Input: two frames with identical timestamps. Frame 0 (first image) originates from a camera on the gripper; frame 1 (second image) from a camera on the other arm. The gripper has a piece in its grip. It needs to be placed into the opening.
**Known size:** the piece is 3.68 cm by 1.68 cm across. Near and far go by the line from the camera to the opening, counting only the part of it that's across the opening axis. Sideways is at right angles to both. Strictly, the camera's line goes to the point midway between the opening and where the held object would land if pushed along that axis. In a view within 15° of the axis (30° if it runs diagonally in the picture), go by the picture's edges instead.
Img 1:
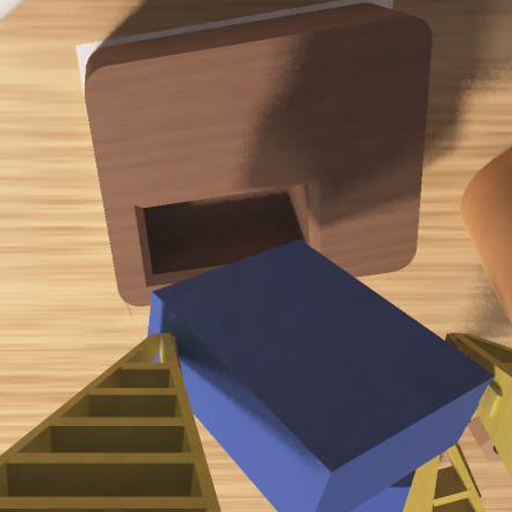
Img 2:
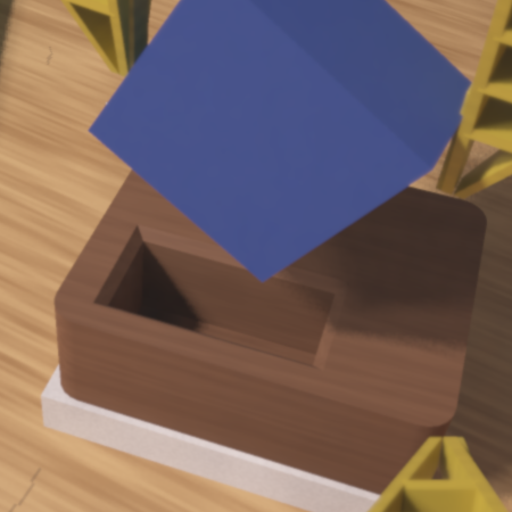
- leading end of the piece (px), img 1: (224, 296)
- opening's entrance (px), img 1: (229, 234)
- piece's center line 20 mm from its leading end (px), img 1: (296, 361)
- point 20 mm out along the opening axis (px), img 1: (247, 277)
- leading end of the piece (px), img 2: (202, 174)
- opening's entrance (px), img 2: (224, 292)
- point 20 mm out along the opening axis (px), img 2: (234, 210)
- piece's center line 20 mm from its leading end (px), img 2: (262, 116)
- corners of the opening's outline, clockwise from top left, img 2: (143, 233), (337, 286), (314, 358), (107, 298)
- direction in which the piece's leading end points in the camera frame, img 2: [-0.43, 0.31, 0.85]
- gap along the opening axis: 2.6 cm
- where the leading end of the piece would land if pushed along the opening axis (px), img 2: (193, 284)
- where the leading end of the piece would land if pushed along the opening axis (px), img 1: (204, 238)
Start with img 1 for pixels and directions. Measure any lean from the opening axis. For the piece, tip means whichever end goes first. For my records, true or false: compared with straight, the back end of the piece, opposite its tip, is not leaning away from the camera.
False
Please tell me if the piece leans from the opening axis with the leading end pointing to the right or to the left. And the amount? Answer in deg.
24° left
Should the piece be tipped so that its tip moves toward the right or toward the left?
Its tip should move toward the right.
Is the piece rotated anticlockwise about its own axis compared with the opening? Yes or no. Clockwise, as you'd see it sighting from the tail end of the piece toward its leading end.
no
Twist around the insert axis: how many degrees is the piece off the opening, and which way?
9°, clockwise
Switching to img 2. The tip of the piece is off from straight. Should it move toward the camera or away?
toward
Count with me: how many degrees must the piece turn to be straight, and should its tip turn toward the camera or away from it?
20 degrees, toward the camera.
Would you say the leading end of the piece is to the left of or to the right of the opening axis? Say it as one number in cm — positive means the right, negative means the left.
-0.6
